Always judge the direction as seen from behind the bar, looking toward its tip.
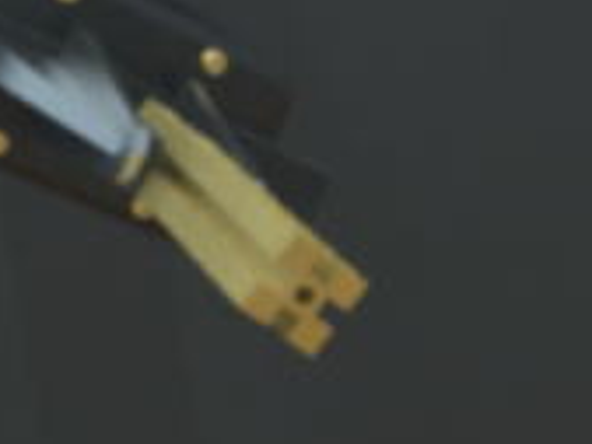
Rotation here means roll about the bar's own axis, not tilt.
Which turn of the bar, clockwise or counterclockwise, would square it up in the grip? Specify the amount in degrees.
Clockwise, 12 deg
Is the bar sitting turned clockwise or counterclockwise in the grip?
Counterclockwise
